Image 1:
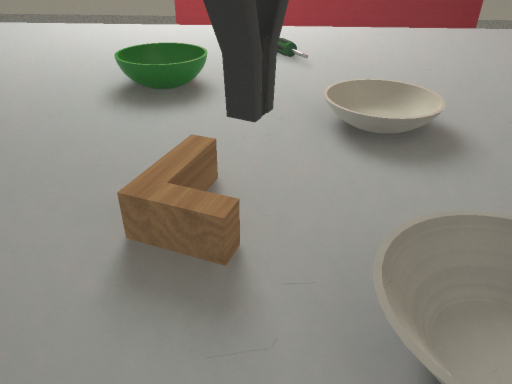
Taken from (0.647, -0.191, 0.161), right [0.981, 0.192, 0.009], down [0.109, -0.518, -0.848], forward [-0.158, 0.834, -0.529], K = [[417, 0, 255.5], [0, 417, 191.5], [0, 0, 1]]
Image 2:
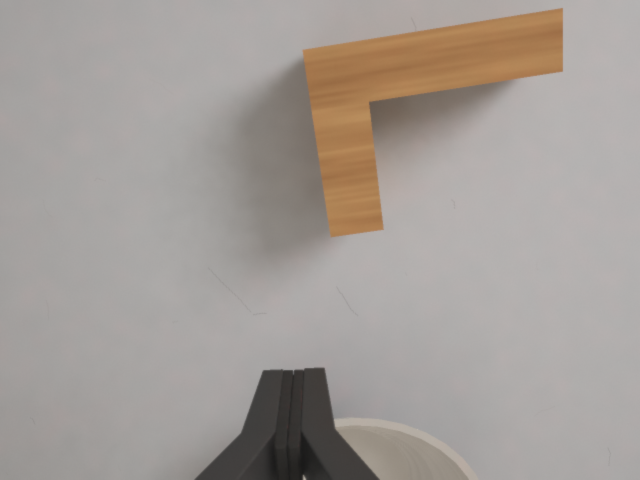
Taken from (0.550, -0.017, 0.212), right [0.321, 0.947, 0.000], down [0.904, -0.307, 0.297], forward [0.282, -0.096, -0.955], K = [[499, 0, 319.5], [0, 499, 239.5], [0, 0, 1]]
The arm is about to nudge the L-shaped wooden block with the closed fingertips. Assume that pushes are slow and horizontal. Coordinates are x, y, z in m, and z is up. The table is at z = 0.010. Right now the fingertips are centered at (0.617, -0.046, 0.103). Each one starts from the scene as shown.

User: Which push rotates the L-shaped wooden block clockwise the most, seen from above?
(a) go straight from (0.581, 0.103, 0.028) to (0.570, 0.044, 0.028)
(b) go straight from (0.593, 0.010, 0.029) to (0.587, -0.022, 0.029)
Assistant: (b)
